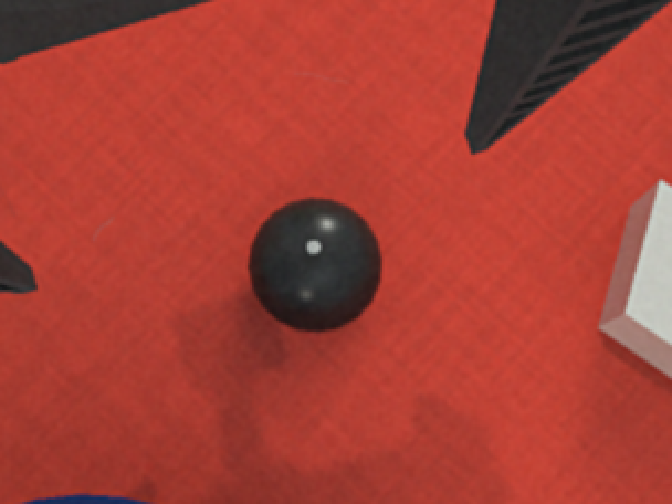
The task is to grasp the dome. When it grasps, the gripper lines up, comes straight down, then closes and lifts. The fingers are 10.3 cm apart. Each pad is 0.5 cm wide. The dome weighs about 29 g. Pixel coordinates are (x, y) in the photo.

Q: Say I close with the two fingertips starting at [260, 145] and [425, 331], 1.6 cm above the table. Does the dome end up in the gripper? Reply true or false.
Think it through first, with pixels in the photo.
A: Way in: clear.
The fingers overlap it by 1.1 cm from their tips.
They meet a corner or a slope.
That's too steep for friction to hold.
Answer: false
